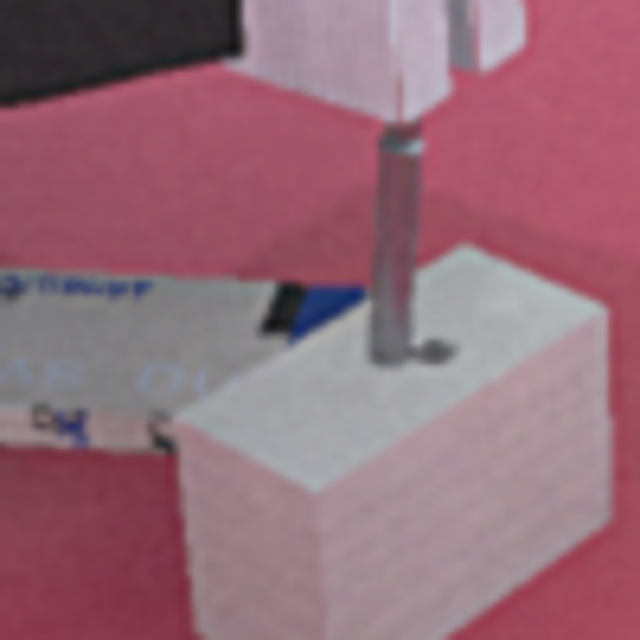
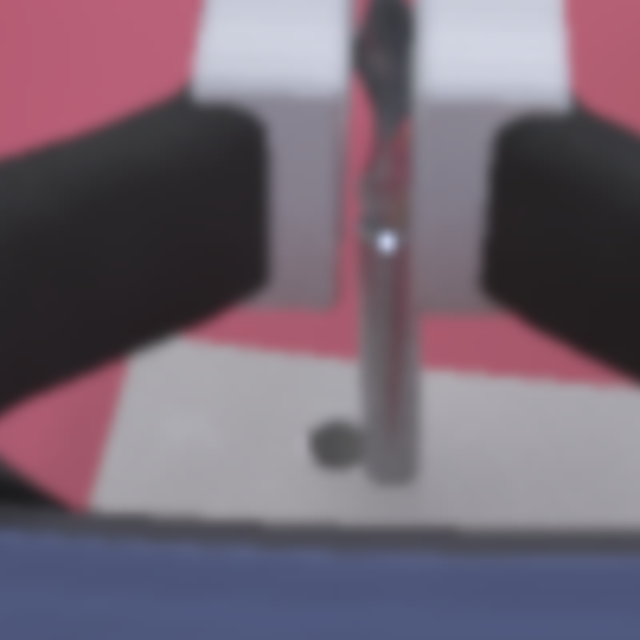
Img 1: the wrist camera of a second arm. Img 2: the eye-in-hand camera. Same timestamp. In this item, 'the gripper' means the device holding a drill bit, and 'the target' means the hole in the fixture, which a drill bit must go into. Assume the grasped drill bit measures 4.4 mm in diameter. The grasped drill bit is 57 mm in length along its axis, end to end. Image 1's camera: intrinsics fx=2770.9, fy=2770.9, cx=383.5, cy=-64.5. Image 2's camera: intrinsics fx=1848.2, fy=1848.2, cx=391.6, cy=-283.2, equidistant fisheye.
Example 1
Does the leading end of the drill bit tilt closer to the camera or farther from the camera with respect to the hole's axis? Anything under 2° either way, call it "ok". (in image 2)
closer

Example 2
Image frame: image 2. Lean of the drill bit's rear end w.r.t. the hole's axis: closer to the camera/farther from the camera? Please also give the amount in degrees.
farther, 6°

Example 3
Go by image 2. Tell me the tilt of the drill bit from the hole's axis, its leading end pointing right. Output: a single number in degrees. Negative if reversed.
2

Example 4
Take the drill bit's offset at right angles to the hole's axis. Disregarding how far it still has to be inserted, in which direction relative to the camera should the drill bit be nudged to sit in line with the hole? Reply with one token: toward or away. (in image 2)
away

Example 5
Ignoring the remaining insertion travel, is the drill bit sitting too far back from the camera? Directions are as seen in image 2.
No.

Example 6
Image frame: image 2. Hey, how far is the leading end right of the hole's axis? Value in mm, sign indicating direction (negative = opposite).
4

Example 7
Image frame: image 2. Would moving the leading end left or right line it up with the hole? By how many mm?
left, 4 mm
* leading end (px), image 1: (388, 359)
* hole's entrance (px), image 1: (432, 350)
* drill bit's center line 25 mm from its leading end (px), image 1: (401, 145)
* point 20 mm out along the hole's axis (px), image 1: (422, 178)
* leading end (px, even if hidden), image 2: (391, 469)
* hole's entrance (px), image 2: (338, 444)
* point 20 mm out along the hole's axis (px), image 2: (340, 277)
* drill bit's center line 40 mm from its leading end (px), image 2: (385, 48)
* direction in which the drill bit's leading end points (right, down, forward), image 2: [0.01, 0.90, 0.44]
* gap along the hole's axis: 0 mm
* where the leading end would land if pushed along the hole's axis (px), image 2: (391, 472)
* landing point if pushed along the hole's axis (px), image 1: (388, 362)

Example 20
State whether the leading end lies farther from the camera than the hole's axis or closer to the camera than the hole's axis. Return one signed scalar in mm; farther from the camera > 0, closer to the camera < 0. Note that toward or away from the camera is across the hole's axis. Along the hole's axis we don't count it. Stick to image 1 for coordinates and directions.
-2

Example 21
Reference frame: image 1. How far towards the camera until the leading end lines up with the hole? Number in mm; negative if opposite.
-2
